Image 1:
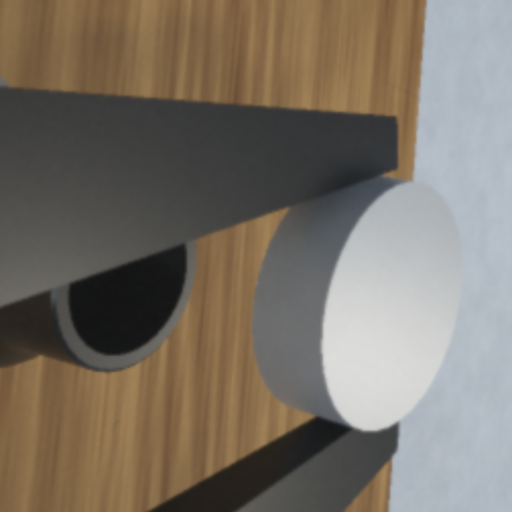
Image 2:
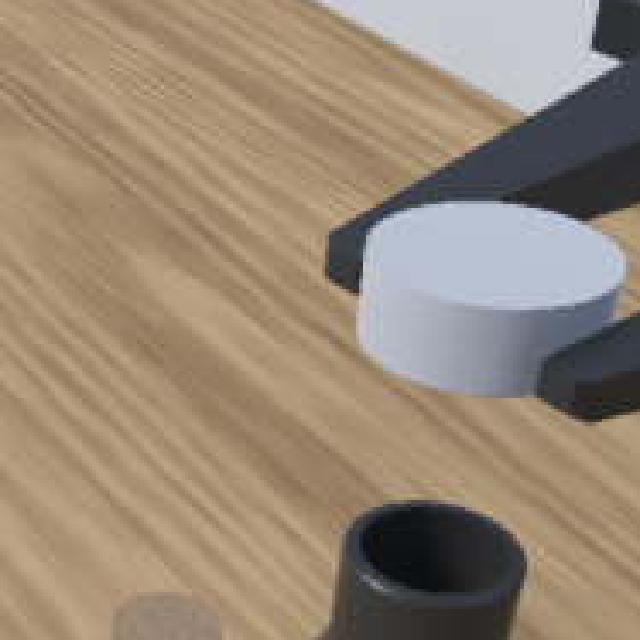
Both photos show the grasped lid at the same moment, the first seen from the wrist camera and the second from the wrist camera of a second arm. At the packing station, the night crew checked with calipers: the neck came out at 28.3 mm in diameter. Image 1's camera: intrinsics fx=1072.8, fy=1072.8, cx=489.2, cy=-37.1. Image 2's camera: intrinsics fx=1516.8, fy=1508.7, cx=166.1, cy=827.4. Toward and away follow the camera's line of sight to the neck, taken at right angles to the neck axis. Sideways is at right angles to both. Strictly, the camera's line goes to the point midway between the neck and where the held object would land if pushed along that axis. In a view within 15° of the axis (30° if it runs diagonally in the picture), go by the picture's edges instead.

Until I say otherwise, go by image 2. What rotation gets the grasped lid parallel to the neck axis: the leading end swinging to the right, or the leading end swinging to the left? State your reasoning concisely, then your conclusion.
Leading end at (480, 339)
10 mm back along its center line: (492, 266)
If it were straight, that would be at (495, 266)
The difference has a component of 2.9 px to the left
At about 7.87 px/mm, that's 2.9 / 7.87 = 0.4 mm
Its rear end leans asin(0.4 / 10) = 2° that way, so its leading end points to the right
Answer: Left

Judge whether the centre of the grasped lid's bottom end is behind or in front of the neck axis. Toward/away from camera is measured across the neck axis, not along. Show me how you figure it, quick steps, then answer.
Image 2: leading end at (480, 339), neck at (435, 549)
Image 1: leading end at (330, 287), neck at (131, 278)
Let g be the gap along the axis, d the offset away from image 2's camera, and s the offset to the right in image 2
s ≈ 0.1 mm
In image 2 it looks 28.1 mm out along the axis: 0.84 g + 0.55 d = 28.1
In image 1 it looks -4.5 mm across the axis (down is positive): 0.88 d - 0.47 s = -4.5
Solving: g = 36.8 mm, d = -5.1 mm
Answer: In front

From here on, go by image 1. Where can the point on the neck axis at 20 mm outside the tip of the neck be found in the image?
(224, 298)

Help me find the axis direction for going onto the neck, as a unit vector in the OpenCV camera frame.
[-0.86, 0.00, 0.52]

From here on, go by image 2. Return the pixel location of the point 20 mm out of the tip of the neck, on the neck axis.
(459, 433)

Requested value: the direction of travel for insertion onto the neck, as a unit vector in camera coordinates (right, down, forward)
[-0.05, 0.71, 0.70]

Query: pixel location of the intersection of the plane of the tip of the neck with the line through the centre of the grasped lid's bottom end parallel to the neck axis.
(432, 568)

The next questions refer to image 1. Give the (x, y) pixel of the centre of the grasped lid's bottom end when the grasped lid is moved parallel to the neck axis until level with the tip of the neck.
(151, 251)

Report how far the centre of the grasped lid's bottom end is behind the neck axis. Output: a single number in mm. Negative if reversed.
2.4
